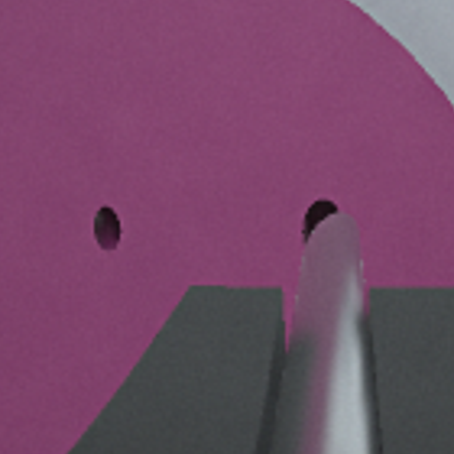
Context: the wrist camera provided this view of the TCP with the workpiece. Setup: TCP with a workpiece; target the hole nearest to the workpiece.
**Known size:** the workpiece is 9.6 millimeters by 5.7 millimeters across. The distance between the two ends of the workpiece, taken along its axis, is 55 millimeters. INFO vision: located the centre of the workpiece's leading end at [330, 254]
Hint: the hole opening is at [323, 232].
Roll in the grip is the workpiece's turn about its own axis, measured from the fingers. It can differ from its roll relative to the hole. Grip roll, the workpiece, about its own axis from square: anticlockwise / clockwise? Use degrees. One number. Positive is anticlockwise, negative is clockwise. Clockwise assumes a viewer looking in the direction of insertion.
-21

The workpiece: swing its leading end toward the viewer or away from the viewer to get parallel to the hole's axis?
Toward

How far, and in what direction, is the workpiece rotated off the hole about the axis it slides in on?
21 degrees clockwise

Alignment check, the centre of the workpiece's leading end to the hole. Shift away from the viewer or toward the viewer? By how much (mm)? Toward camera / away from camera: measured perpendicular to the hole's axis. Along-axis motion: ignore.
6.4 mm away

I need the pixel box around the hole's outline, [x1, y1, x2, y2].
[302, 199, 344, 264]

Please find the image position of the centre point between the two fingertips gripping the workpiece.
[326, 349]

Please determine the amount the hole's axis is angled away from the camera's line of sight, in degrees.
17

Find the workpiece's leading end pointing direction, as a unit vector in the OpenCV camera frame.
[0.00, -0.06, 1.00]

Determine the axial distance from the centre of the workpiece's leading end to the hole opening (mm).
29.0

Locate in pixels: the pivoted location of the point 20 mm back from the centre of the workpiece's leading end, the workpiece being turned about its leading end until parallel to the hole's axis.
[330, 328]

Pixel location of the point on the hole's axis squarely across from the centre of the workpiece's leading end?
[320, 308]

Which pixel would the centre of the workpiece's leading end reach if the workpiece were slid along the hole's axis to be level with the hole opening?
[330, 189]
